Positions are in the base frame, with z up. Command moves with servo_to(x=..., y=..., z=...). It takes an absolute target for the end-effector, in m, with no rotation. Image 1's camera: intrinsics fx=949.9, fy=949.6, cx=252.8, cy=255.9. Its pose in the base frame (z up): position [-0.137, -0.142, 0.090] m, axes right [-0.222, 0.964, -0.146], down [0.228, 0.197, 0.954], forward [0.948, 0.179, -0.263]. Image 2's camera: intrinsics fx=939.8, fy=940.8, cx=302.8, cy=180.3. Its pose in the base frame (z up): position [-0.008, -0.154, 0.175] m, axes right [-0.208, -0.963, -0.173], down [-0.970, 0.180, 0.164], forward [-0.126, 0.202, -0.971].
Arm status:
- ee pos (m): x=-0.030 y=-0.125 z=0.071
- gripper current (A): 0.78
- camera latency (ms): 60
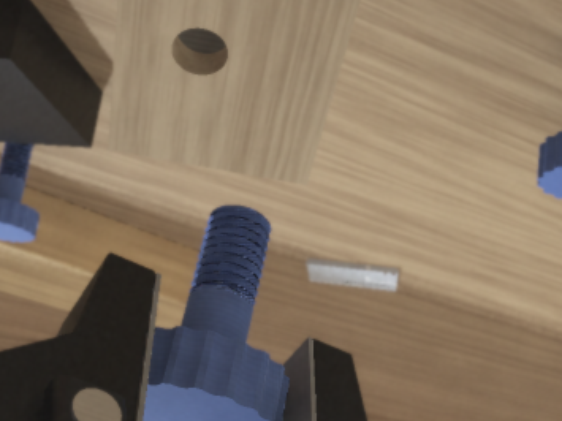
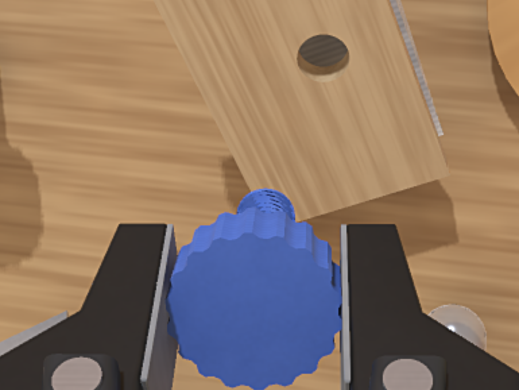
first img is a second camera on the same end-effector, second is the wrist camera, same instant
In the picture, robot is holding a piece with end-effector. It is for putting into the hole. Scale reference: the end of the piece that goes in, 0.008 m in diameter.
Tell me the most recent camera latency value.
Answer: 60 ms
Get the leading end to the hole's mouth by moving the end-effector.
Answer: servo_to(x=-0.012, y=-0.132, z=0.041)
